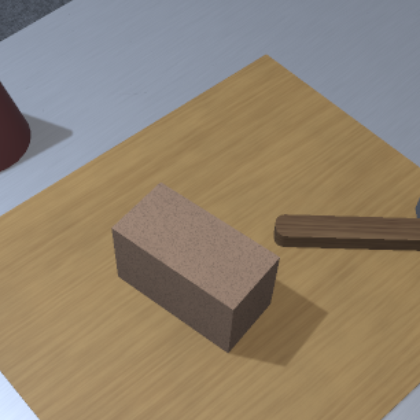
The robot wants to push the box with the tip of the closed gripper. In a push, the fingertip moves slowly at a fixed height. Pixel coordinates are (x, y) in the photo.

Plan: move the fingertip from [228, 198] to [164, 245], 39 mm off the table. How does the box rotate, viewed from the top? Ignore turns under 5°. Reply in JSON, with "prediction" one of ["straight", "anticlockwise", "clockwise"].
{"prediction": "anticlockwise"}
